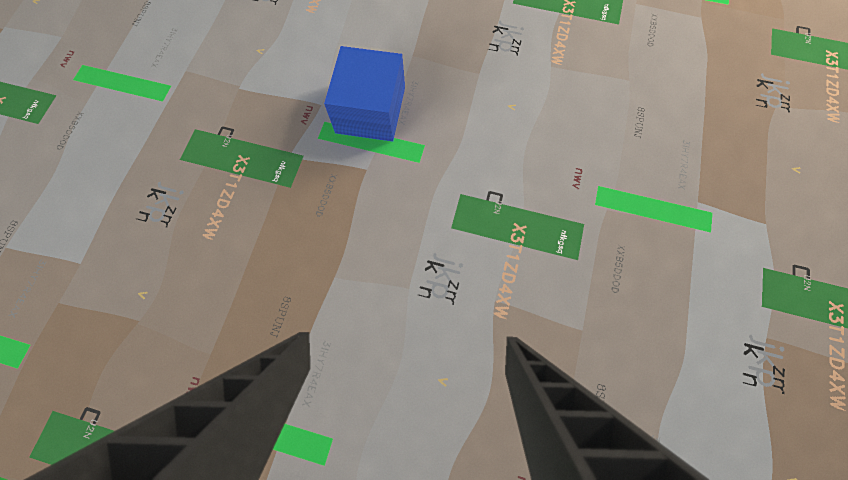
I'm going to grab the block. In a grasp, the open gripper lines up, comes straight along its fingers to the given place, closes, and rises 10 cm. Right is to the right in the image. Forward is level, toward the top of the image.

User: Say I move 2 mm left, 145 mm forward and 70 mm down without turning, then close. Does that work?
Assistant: No.

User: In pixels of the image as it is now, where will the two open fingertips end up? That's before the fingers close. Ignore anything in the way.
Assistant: [359, 94] and [466, 95]

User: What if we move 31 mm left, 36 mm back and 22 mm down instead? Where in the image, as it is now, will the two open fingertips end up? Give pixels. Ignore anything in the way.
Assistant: [226, 467] and [407, 472]

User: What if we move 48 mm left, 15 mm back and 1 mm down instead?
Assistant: [148, 400] and [346, 405]
